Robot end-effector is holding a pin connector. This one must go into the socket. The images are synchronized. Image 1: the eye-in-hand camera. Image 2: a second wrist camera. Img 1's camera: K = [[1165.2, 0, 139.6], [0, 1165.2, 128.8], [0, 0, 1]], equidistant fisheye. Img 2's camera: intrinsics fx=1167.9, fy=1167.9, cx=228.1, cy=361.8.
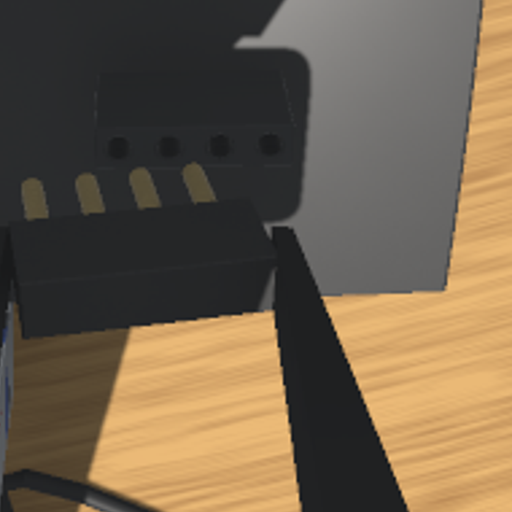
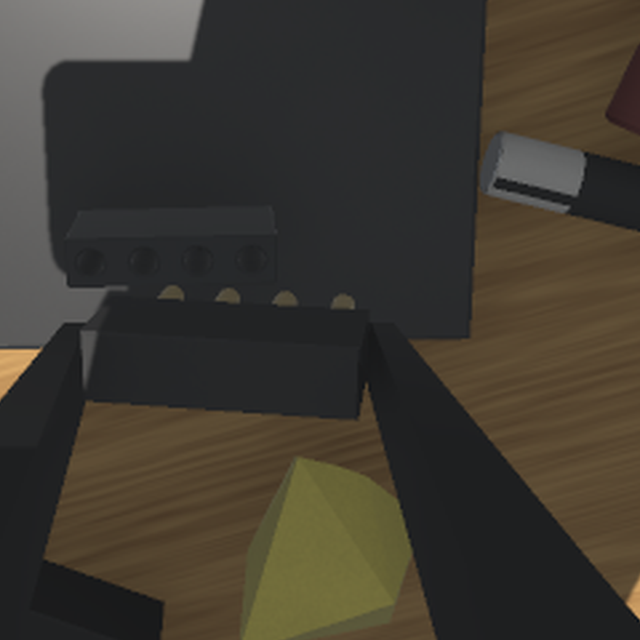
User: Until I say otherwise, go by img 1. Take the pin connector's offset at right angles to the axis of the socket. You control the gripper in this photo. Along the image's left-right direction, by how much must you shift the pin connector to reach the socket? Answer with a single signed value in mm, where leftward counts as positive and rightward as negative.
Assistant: -12.6 mm
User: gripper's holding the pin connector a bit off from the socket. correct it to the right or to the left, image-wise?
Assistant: to the right
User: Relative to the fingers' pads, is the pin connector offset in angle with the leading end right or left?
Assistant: left
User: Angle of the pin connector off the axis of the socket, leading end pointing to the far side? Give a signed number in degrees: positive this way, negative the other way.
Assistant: 0
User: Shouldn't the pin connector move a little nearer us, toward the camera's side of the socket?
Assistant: No
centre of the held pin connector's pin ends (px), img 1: (112, 180)
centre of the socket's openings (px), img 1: (194, 148)
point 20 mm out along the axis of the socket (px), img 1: (200, 218)
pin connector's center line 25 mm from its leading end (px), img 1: (144, 278)
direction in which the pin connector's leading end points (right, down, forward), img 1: [-0.18, -0.47, 0.86]
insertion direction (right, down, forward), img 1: [0.00, -0.49, 0.87]
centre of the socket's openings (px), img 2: (170, 261)
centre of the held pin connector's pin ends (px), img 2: (257, 300)
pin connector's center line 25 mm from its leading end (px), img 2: (224, 362)
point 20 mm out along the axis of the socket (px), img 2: (163, 301)
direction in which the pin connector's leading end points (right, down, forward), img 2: [0.18, -0.35, 0.92]
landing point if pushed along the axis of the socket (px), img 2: (255, 275)
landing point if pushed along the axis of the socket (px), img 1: (114, 136)
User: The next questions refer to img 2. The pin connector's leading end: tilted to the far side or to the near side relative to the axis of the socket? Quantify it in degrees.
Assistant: near side, 1°
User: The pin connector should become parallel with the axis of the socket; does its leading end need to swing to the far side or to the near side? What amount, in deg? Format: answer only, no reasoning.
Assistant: far side, 1°
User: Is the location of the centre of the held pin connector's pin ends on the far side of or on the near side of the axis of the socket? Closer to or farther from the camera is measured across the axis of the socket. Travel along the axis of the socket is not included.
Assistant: far side
